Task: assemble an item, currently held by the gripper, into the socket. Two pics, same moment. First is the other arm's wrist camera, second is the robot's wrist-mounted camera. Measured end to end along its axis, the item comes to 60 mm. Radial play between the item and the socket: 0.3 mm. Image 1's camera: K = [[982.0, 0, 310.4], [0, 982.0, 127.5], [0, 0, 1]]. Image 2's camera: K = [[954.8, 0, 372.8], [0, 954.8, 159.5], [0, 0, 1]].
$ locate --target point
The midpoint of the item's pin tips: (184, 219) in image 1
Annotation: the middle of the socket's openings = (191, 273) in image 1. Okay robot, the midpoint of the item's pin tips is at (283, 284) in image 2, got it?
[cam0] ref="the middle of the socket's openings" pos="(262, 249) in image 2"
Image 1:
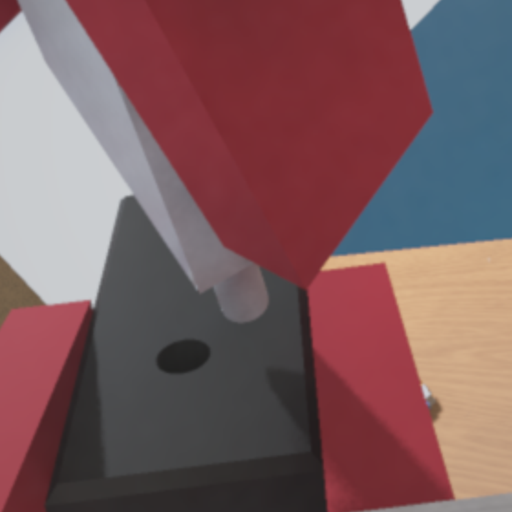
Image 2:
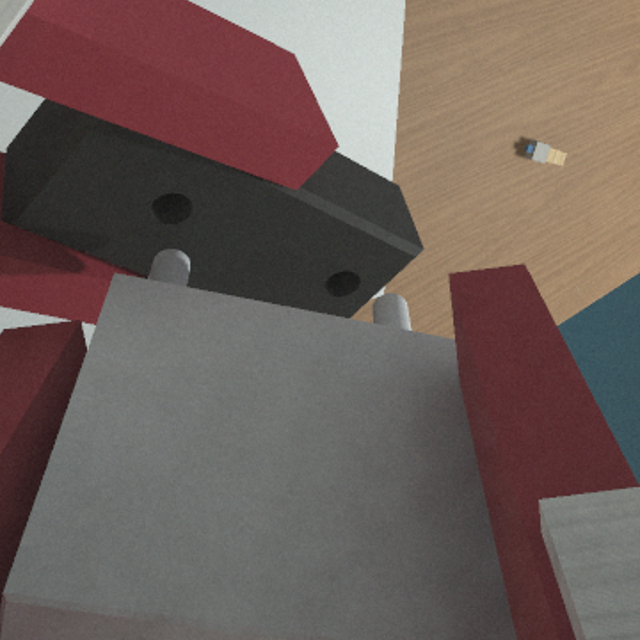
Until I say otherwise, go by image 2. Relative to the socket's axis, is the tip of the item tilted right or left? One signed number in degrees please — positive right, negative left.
9
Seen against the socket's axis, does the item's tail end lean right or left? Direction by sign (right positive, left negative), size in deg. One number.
-9
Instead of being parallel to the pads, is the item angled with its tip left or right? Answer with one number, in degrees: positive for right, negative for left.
0
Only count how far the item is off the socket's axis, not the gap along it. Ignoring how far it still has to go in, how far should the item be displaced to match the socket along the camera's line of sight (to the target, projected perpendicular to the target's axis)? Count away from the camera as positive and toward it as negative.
-1.9 mm
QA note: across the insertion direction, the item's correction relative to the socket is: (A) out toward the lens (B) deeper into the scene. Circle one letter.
A
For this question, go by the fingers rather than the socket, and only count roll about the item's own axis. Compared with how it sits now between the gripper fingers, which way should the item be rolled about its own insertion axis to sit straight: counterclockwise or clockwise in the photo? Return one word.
counterclockwise
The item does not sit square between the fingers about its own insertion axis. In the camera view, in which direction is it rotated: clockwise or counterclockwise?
Clockwise
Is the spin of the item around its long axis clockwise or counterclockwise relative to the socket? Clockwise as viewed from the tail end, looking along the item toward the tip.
counterclockwise
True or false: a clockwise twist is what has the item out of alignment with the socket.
False
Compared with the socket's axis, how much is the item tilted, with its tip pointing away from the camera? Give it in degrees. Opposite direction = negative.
16
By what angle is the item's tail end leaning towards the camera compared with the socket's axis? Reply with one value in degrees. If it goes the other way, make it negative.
16
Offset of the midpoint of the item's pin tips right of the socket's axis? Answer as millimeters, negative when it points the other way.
1.7
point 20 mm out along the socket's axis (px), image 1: (161, 115)
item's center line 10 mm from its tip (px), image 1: (161, 158)
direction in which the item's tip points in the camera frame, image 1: [0.17, 0.72, 0.67]
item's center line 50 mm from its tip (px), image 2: (268, 580)
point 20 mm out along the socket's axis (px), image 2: (286, 360)
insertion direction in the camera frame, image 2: [-0.24, -0.64, 0.74]
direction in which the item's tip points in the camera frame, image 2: [-0.06, -0.43, 0.90]
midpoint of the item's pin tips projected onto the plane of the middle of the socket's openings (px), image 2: (276, 255)
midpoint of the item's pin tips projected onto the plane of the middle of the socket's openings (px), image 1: (192, 261)
